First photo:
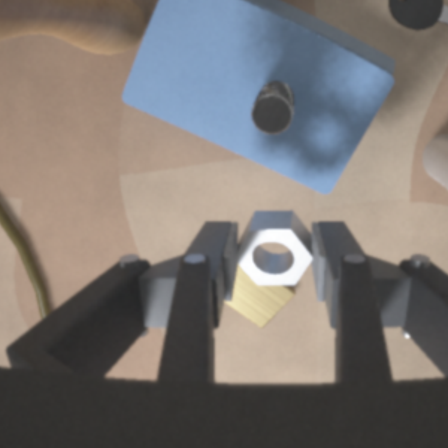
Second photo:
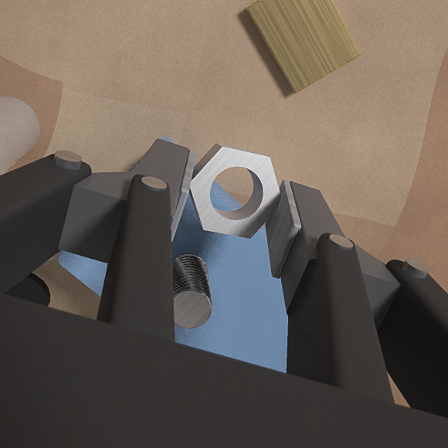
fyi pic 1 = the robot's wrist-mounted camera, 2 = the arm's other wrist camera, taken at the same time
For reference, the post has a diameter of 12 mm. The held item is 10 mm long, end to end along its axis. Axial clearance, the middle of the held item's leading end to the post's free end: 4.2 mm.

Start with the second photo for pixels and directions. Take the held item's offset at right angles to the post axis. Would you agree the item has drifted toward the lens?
Yes
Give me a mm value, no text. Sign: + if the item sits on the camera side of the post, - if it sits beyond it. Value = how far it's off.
33.2
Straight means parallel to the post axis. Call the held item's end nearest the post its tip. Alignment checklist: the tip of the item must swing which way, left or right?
right
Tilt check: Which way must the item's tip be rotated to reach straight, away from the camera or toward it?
The tip must be rotated 6° toward the camera.
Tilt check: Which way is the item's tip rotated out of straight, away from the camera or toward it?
The tip is rotated 6° away from the camera.
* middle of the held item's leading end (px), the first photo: (276, 237)
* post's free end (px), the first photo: (271, 114)
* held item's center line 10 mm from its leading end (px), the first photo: (273, 258)
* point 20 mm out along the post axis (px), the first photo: (266, 133)
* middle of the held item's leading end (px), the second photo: (228, 186)
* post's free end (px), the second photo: (190, 309)
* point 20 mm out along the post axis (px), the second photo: (191, 350)
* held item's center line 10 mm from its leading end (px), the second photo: (236, 193)
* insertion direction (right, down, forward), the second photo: [-0.09, -0.26, 0.96]
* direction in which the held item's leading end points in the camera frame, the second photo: [-0.18, -0.15, 0.97]
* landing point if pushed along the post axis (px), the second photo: (227, 182)
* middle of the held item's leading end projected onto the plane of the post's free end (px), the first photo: (277, 230)
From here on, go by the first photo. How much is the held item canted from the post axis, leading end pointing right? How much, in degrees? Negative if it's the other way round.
2
